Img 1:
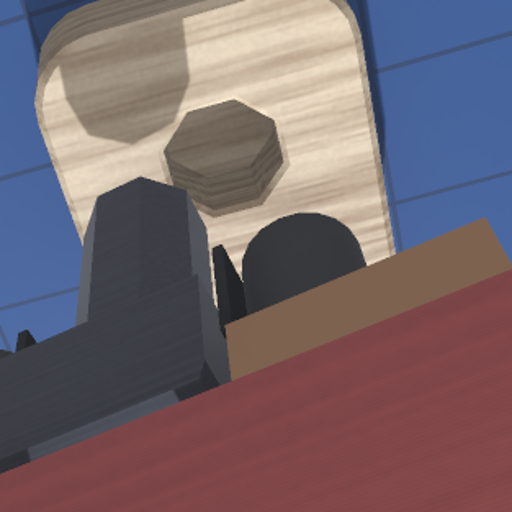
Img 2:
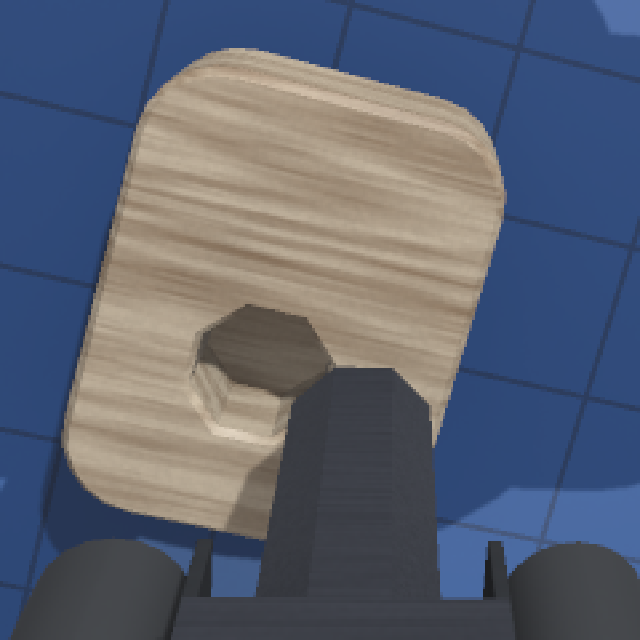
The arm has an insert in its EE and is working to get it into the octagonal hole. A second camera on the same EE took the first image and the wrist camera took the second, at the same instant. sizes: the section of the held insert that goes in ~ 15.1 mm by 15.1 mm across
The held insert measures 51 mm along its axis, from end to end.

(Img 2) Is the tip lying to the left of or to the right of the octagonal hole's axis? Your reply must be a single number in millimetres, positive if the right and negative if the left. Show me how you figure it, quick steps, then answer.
Tip at (359, 430), octagonal hole at (259, 376)
Gap along the axis ≈ 10.0 mm
Pushed straight in, it lands at (365, 382)
Its miss has a component of 105.0 px to the right
Scale that way ≈ 8.41 px/mm
Offset = 105.0 / 8.41 = 12.5 mm
=> 12.5
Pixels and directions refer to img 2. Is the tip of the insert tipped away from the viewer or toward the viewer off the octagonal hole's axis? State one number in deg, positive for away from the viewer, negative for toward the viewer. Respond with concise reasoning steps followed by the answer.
If it were straight, the insert would be seen about 32° from end-on
It's seen about 34° from end-on
Its tail end leans 34 - 32 = 2° away from the viewer, so its tip points toward the viewer
=> -2
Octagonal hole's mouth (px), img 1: (224, 158)
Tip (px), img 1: (145, 232)
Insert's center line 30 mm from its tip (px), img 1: (145, 365)
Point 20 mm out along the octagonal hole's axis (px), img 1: (241, 232)
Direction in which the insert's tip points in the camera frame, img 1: [0.00, -0.57, 0.82]
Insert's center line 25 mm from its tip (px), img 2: (347, 611)
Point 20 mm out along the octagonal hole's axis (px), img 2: (225, 480)
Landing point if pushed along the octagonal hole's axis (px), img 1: (142, 196)
